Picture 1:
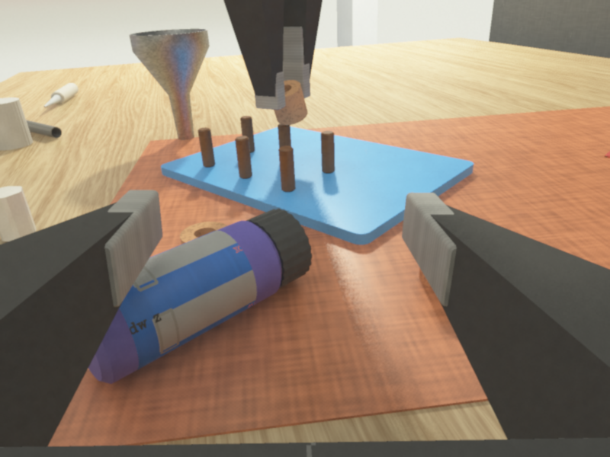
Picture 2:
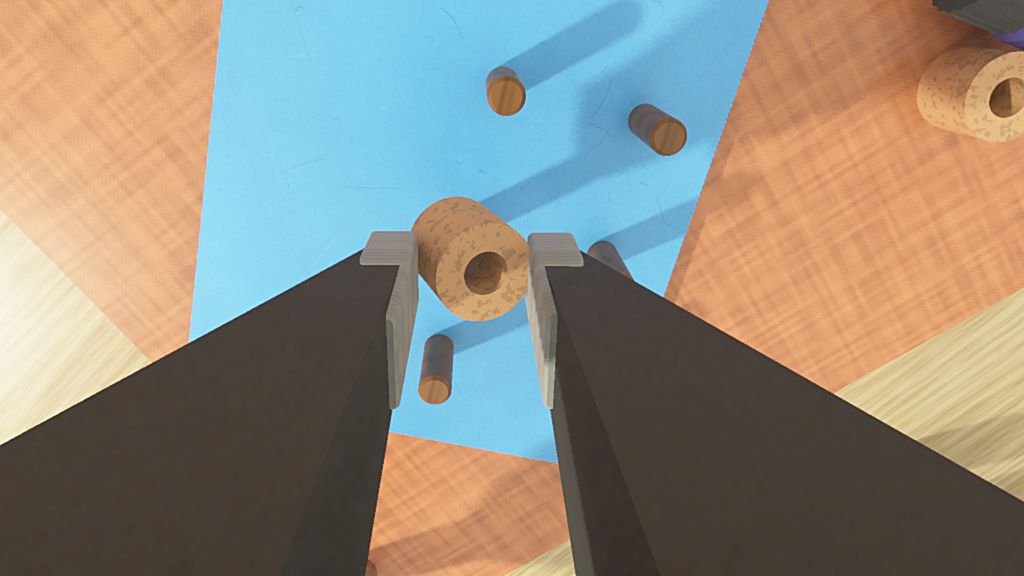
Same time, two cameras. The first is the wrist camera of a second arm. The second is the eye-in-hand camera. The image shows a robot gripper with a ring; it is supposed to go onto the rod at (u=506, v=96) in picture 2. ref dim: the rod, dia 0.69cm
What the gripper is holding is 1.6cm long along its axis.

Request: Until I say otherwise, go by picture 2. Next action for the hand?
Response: Tilt the ring's back end 21° to the left, pivoting on its leading end. Move the ring 1.00 cm to the right and 2.52 cm toward the top of the picture. Then push it straight on.

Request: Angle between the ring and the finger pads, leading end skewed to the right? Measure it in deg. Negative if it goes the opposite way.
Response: -21
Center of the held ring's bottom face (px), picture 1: (292, 116)
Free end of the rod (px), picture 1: (327, 132)
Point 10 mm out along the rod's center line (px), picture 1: (327, 112)
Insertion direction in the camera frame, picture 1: [0.04, 0.89, 0.46]
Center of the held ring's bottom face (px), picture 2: (452, 241)
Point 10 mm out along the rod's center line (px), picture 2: (509, 104)
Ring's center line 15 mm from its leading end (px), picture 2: (482, 270)
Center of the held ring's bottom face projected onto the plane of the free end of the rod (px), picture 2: (453, 235)
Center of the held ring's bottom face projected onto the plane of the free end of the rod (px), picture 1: (292, 123)
